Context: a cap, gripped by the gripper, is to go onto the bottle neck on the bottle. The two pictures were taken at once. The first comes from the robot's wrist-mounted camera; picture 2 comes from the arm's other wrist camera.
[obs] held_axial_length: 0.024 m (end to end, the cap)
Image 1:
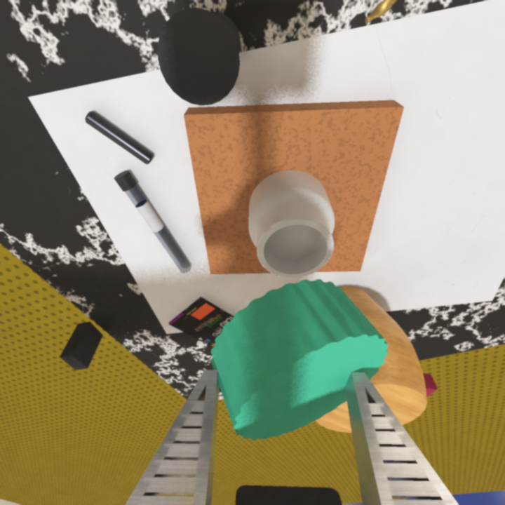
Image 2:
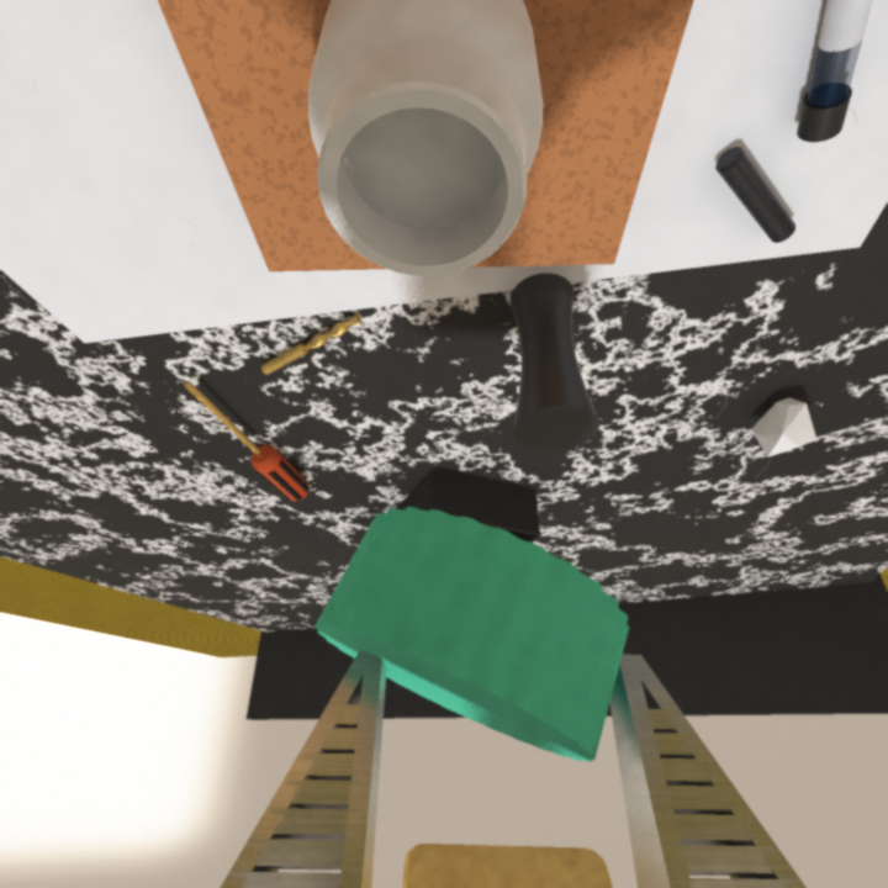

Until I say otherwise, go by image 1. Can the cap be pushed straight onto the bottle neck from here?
No. Swing the cap's tail end 22° left and 5° to the near side, pivoting on its leading end. Shift the cap 11.1 mm right and 30.1 mm to the far side. Then guide it straight on.
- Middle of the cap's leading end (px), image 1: (282, 335)
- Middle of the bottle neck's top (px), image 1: (295, 251)
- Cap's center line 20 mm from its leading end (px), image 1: (309, 382)
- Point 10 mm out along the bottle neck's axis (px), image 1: (296, 261)
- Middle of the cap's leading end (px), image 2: (491, 581)
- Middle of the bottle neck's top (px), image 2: (422, 197)
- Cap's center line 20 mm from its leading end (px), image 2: (454, 675)
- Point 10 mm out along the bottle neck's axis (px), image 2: (421, 225)
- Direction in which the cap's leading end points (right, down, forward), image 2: [0.40, -0.79, 0.46]
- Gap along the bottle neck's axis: 85.9 mm
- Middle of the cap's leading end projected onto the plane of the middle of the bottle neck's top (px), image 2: (482, 286)
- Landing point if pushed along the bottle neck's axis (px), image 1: (272, 214)
